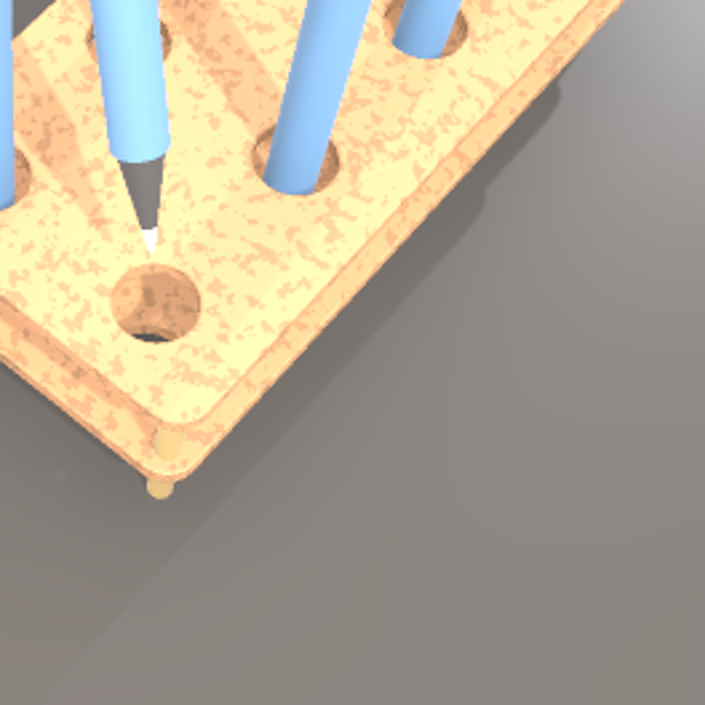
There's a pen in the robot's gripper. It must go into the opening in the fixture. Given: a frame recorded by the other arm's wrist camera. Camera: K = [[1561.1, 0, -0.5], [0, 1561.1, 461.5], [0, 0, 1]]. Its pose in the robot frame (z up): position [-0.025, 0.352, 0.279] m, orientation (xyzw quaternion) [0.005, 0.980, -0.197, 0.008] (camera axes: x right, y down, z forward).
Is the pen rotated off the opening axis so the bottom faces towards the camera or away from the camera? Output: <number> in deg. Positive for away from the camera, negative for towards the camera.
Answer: -21.5

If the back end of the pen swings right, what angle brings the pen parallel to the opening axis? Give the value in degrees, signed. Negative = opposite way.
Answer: 11.8

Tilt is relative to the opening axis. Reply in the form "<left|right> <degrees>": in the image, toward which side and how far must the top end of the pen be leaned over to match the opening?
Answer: right 11.8

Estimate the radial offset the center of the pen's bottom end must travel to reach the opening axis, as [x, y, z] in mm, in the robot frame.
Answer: [-1.8, 1.1, 0.0]

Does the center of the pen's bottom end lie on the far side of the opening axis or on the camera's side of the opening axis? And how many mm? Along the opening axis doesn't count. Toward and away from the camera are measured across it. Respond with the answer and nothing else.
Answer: Far side, 1 mm

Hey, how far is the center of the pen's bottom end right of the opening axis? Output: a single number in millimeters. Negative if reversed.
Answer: -2

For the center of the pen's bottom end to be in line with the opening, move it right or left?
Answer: Right

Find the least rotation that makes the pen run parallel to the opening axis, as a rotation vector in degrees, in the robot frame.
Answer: [-23, -8, 0]

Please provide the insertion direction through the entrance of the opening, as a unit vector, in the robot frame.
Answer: [0.00, 0.00, -1.00]

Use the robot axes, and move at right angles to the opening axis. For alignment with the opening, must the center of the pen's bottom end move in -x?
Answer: Yes
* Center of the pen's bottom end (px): [151, 250]
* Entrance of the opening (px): [155, 301]
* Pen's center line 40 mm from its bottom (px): [126, 30]
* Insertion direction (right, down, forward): [0.02, 0.39, 0.92]
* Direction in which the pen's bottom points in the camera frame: [0.16, 0.71, 0.69]
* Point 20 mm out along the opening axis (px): [165, 241]
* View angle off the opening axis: 28.9°
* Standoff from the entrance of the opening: 15 mm
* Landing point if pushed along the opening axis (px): [145, 295]
